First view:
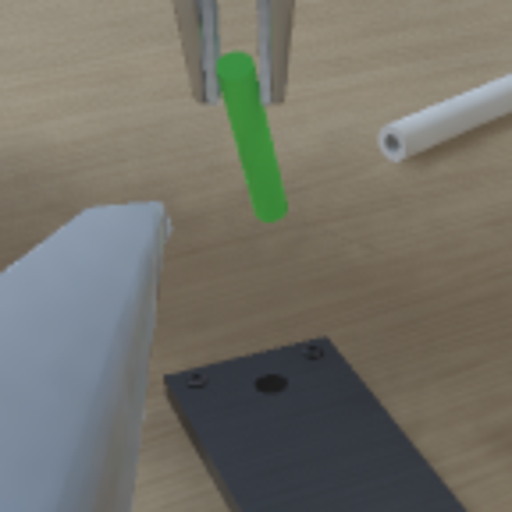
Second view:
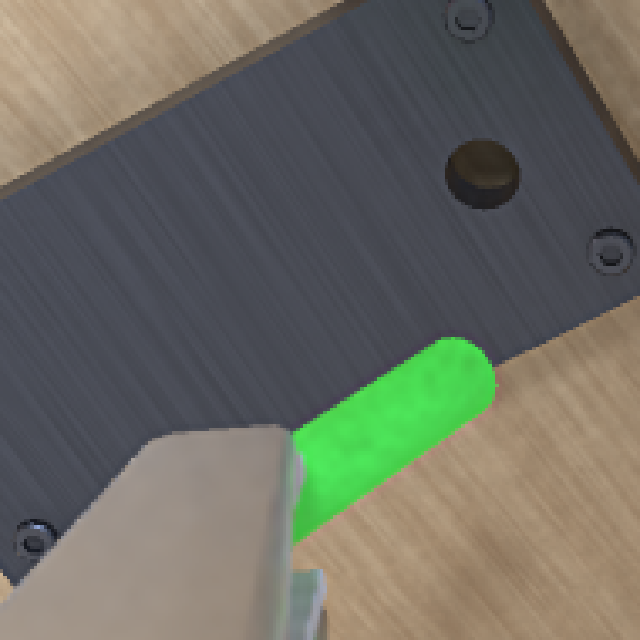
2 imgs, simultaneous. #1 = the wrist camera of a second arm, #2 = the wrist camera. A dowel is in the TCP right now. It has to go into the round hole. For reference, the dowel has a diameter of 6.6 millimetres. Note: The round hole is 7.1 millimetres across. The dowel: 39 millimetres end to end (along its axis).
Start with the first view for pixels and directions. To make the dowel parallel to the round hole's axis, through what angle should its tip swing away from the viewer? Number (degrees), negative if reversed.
-24
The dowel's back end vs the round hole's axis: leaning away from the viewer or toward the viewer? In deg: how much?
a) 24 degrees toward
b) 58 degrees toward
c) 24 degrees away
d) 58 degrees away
a
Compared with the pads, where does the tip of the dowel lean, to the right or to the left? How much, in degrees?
6 degrees right
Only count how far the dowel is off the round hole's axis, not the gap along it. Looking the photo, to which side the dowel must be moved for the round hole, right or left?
Left
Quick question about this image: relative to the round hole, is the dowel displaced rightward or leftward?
It's displaced rightward.
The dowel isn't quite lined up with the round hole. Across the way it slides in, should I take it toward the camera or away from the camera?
toward
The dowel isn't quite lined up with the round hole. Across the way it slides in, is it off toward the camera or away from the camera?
away
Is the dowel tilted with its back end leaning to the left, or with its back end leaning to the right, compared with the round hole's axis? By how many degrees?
8 degrees left
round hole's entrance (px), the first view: (271, 384)
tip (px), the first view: (271, 209)
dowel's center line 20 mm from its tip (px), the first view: (253, 140)
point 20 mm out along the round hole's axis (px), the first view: (268, 303)
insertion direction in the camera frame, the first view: [-0.02, 0.86, 0.52]
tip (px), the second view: (459, 377)
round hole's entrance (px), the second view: (482, 174)
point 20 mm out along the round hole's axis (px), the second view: (463, 259)
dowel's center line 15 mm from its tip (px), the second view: (357, 445)
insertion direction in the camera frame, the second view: [0.01, -0.43, 0.90]
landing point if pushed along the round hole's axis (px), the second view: (498, 185)
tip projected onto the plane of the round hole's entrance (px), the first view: (277, 380)
